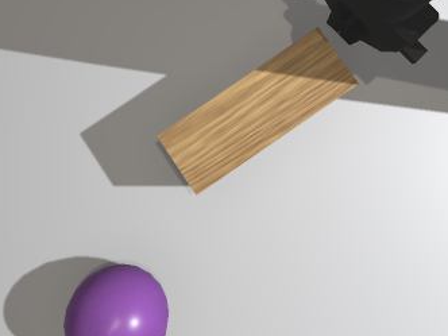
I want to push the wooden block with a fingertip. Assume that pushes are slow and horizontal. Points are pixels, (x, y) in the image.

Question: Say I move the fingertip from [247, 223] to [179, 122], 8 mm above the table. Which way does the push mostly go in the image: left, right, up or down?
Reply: up

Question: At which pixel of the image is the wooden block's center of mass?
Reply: [255, 113]

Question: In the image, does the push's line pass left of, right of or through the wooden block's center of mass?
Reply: Left of it

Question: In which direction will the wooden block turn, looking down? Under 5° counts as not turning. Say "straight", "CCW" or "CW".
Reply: CW
